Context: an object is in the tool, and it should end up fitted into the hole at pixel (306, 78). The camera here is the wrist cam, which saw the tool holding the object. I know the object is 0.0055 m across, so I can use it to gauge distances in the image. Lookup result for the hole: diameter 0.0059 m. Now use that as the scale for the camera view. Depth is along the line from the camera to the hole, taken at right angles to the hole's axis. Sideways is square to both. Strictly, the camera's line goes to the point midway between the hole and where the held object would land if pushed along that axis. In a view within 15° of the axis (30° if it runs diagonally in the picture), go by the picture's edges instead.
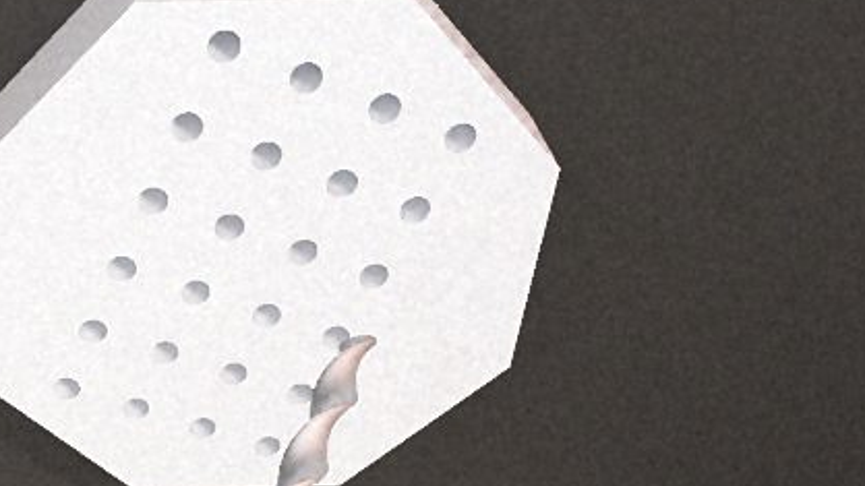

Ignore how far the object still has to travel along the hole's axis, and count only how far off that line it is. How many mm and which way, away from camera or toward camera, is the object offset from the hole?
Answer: 4.5 mm toward the camera.

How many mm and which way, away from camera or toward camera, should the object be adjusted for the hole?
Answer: 4.5 mm away from the camera.

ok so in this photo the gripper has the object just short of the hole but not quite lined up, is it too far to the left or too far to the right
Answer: too far to the left

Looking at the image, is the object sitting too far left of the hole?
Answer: Yes

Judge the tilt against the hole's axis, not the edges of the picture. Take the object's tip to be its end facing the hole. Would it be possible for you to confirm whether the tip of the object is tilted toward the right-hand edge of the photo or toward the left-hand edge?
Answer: It is tilted toward the right-hand edge.

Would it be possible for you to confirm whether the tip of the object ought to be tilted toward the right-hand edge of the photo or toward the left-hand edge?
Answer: It ought to be tilted toward the left-hand edge.

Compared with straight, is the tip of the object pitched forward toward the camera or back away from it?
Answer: The tip is pitched back away from the camera.

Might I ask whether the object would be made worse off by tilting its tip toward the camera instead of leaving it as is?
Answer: No
